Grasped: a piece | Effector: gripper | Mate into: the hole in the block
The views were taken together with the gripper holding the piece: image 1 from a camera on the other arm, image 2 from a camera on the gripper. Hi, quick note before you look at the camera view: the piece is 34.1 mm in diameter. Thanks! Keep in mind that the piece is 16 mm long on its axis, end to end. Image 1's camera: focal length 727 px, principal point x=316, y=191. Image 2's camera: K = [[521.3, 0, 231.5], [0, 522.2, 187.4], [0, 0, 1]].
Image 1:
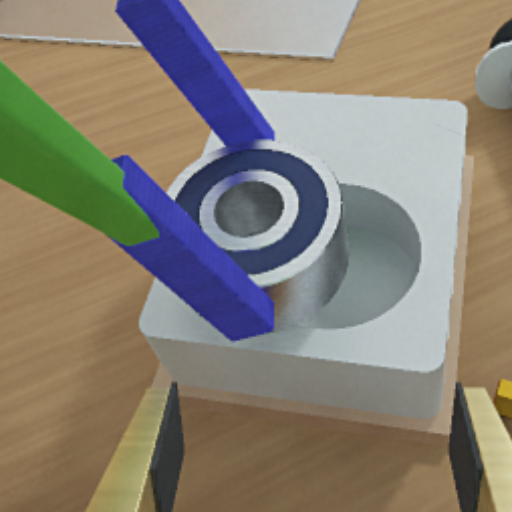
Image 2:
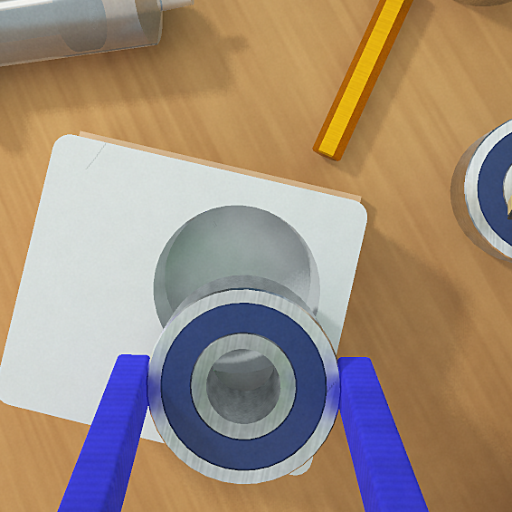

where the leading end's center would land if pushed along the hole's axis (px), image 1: x=265, y=263
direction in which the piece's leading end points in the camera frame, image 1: [0.11, 0.63, 0.77]
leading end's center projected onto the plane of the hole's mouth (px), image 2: x=243, y=355
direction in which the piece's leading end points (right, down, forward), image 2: [0.02, 0.02, 1.00]
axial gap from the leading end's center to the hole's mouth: 2.5 mm
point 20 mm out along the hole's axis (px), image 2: x=234, y=308
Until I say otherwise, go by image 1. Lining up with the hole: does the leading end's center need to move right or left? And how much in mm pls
13.8 mm right
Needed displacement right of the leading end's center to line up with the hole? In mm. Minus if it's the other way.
13.8
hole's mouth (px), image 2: x=236, y=288
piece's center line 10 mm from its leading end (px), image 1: x=254, y=226
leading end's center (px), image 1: x=263, y=256
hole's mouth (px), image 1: x=333, y=251
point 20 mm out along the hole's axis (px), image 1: x=323, y=187
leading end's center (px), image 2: x=243, y=358
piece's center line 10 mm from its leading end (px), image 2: x=243, y=375
